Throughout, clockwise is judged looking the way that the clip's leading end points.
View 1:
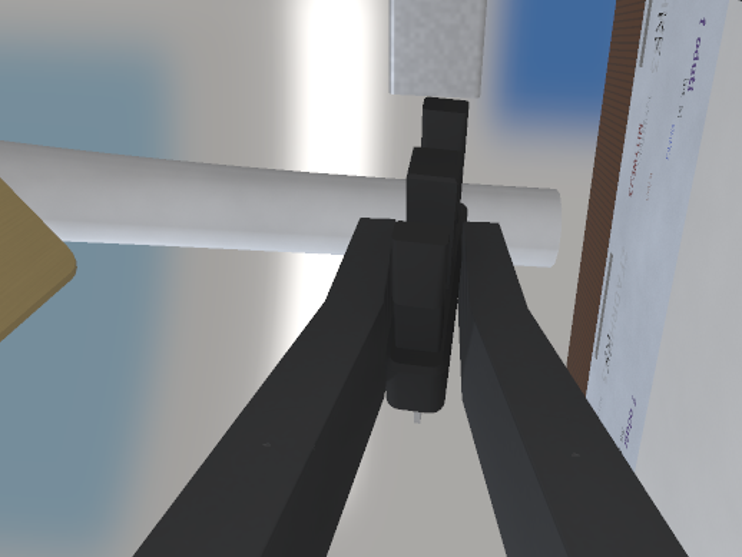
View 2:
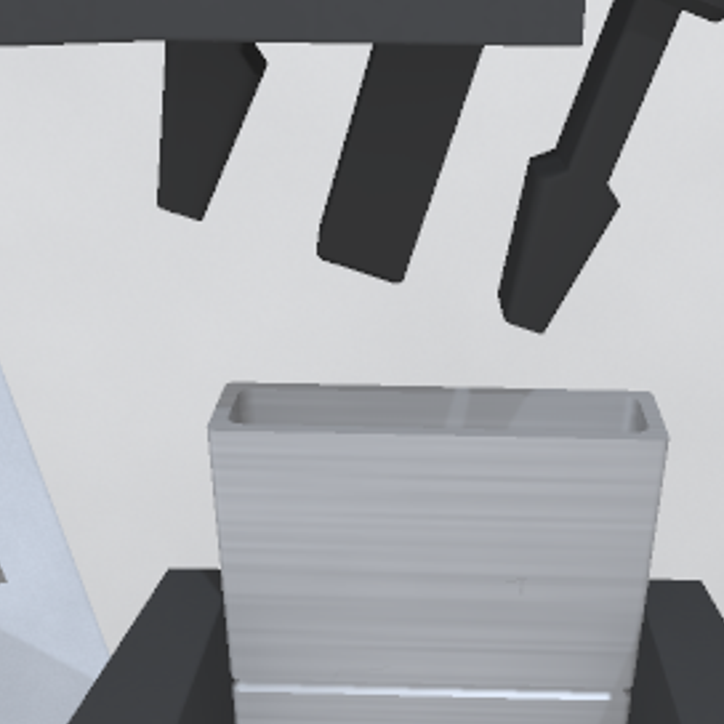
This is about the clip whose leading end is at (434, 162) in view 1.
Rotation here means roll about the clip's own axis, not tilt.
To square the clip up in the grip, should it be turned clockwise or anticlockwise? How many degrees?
6° clockwise
